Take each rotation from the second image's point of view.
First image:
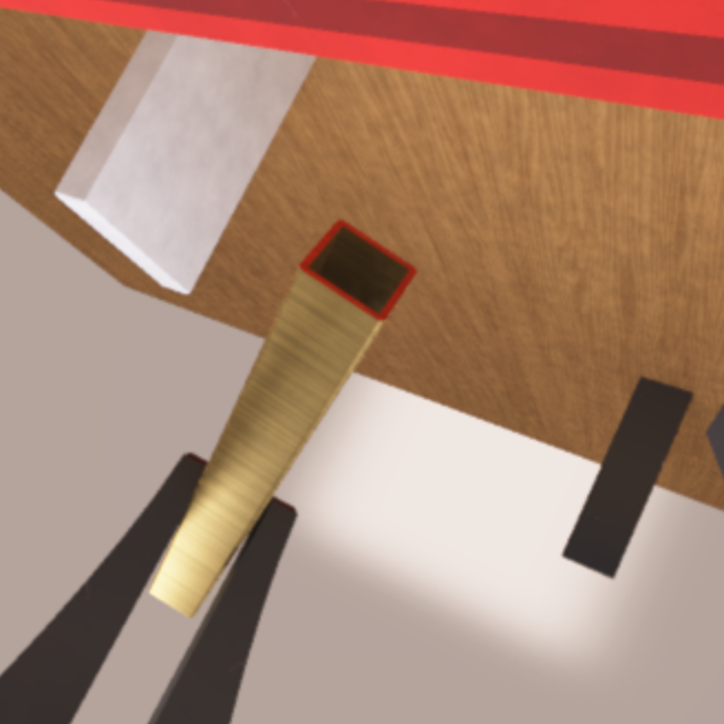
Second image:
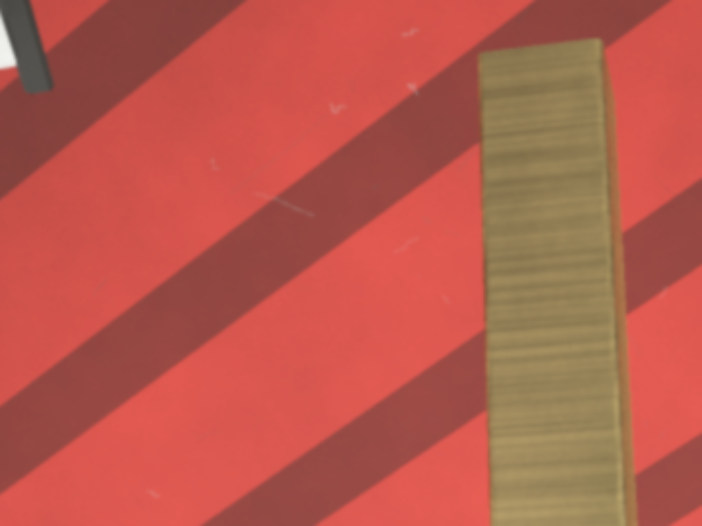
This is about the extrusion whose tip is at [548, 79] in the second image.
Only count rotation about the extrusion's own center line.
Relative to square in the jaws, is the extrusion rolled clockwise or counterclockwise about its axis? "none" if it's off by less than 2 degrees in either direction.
Counterclockwise
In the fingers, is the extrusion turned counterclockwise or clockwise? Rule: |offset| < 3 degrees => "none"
Counterclockwise
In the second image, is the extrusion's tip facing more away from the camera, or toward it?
Away
